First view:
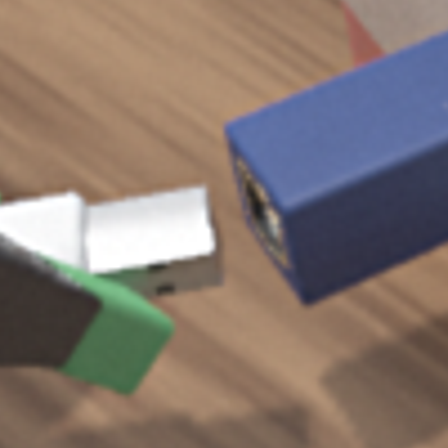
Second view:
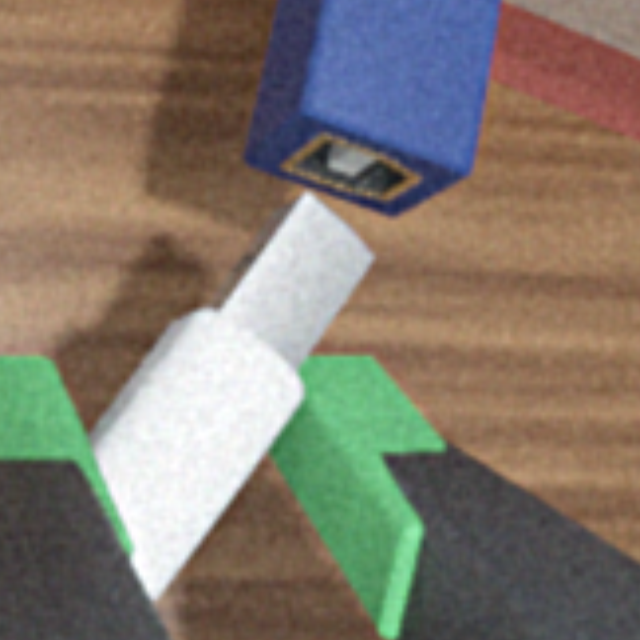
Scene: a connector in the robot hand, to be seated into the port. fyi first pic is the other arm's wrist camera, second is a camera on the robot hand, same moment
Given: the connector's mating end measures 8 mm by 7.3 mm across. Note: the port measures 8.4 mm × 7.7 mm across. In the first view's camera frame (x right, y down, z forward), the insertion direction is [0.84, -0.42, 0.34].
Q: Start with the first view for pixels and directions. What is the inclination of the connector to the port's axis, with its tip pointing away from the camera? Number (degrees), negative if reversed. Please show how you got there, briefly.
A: If it were straight, the connector would be seen about 80° from end-on
It's seen about 97° from end-on
Its tail end leans 97 - 80 = 17° farther from the camera, so its tip points closer to the camera
Final answer: -17

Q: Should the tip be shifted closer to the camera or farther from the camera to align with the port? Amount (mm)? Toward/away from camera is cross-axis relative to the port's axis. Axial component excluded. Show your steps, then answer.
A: The first view: tip at [216, 240], port at [263, 217]
The second view: tip at [326, 230], port at [352, 170]
Let g be the gap along the axis, d the offset away from the first view's camera, and s the offset downward in the first view
s ≈ 0.2 mm
In the first view it looks 5.1 mm out along the axis: 0.98 g + 0.19 d = 5.1
In the second view it looks -1.0 mm across the axis (right is positive): -0.88 d + 0.48 s = -1.0
Solving: g = 5.0 mm, d = 1.2 mm
Final answer: closer, 1.2 mm

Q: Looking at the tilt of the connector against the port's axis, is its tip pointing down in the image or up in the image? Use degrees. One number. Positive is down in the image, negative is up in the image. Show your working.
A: Tip at [216, 240]
10 mm back along its center line: [115, 258]
If it were straight, that would be at [123, 281]
The difference has a component of 24.0 px up in the image
At about 10.27 px/mm, that's 24.0 / 10.27 = 2.3 mm
Its tail end leans asin(2.3 / 10) = 13° that way, so its tip points down in the image
Final answer: 13
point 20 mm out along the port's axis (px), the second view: [294, 423]
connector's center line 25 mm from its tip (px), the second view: [136, 494]
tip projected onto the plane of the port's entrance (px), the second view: [340, 170]
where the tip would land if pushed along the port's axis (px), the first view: [262, 220]

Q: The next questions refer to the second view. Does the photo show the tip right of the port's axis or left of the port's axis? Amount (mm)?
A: left, 1.0 mm

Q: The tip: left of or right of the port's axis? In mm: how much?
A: left, 1.0 mm
